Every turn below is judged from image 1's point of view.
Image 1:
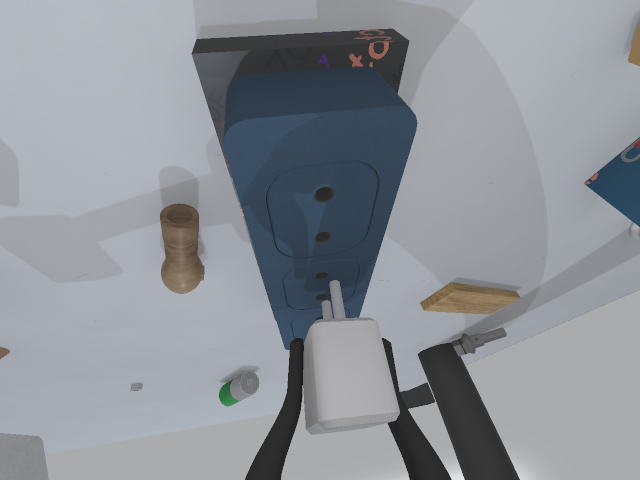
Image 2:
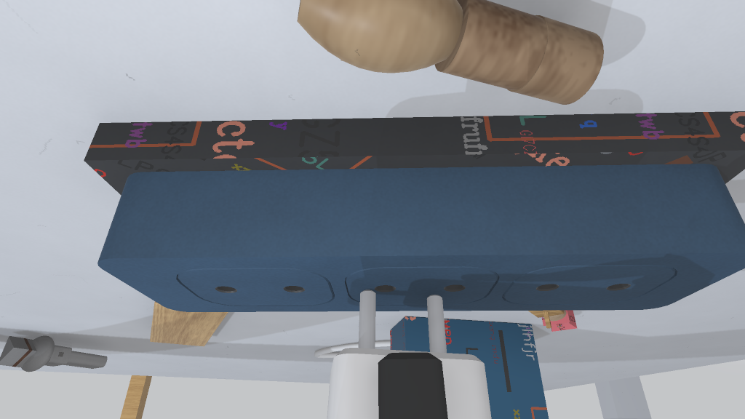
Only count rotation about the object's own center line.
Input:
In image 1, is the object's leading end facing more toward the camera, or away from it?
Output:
away

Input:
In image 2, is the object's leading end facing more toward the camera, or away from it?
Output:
away

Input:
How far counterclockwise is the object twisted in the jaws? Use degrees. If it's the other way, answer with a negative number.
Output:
-10
